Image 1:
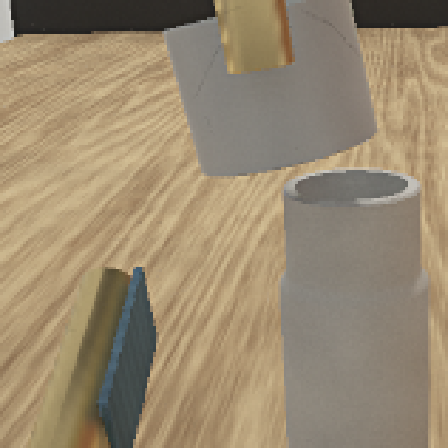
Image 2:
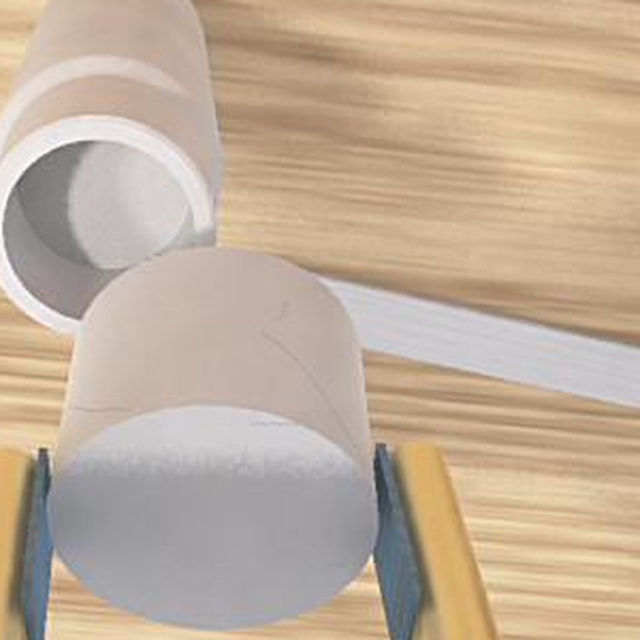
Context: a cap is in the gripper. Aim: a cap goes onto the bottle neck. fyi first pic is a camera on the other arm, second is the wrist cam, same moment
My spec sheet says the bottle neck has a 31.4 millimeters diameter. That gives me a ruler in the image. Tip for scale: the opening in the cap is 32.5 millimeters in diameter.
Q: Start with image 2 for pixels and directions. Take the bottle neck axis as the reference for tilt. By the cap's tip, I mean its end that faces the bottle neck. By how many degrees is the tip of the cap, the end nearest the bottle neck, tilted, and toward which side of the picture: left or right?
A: 3.5° to the right

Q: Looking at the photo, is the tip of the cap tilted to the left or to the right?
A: To the right.

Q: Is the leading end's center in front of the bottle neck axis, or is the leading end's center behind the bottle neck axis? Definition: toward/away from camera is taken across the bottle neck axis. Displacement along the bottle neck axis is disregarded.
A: Behind

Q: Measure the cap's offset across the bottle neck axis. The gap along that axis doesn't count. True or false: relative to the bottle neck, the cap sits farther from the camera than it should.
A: True

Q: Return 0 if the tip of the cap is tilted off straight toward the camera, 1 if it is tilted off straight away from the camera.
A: 0

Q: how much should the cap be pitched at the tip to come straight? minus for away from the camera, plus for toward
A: -11.1°

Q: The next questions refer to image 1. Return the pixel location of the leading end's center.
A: (290, 150)

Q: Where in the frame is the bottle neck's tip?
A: (351, 184)

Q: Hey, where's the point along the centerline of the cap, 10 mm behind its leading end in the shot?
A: (278, 103)

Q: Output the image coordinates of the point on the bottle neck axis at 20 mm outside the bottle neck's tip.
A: (349, 95)

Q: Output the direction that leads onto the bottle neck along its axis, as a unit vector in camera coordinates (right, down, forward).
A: [0.02, 0.93, 0.36]

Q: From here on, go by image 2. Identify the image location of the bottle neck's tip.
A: (99, 235)

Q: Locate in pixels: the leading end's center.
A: (216, 366)

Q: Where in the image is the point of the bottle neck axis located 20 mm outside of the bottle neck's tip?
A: (91, 300)

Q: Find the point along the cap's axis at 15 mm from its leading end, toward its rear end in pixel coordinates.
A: (213, 445)

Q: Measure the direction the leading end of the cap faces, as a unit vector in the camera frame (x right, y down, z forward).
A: [0.06, -0.71, 0.70]

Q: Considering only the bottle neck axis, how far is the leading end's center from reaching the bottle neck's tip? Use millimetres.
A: 11.9 mm

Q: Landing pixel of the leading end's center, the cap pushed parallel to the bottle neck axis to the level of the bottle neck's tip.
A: (212, 325)

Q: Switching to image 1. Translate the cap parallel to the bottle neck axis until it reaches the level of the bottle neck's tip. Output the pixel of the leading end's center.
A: (292, 206)

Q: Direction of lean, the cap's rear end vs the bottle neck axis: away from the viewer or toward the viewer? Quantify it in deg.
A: 3.4° away

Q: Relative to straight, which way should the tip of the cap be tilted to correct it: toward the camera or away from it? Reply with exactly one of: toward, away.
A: away
